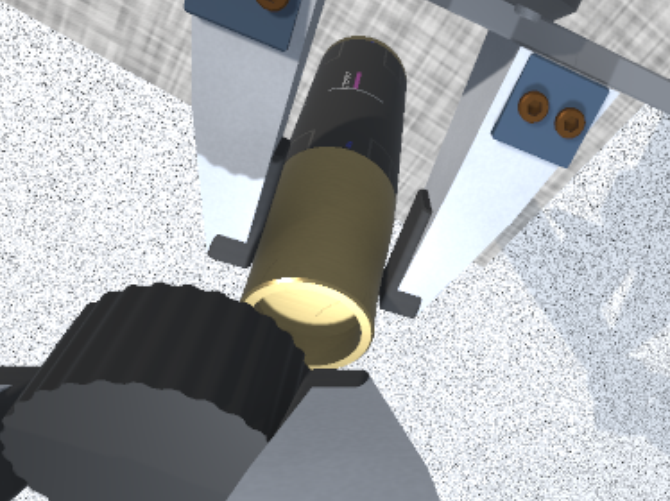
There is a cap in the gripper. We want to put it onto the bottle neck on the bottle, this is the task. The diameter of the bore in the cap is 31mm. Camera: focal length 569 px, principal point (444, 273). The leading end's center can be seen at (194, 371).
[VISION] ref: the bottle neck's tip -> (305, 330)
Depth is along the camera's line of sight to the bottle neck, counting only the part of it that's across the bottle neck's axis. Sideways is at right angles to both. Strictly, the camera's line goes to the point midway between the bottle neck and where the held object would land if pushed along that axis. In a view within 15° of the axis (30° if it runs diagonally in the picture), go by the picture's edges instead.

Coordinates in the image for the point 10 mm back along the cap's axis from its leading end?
(171, 425)

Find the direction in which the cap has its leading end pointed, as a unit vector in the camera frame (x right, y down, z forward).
[-0.01, -0.62, 0.78]

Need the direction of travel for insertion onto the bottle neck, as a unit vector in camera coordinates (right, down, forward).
[-0.01, -0.67, 0.75]

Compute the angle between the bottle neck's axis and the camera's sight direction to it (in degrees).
49°

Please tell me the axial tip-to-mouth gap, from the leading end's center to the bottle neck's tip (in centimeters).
3.08 cm

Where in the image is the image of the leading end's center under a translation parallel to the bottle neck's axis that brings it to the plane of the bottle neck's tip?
(244, 245)

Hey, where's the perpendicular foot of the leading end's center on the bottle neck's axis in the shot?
(276, 454)

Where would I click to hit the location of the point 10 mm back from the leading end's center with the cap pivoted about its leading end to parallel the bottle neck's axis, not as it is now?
(172, 427)

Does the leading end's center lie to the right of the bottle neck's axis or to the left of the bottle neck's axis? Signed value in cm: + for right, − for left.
-1.65

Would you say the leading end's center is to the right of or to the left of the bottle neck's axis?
Left

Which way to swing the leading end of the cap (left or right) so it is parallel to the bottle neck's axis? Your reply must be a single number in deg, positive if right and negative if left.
-1

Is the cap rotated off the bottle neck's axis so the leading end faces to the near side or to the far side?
Far side

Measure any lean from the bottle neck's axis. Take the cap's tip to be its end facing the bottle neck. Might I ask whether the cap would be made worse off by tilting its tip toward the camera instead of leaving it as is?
No

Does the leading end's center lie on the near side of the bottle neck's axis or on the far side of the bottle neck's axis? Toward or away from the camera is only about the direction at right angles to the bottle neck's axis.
Near side
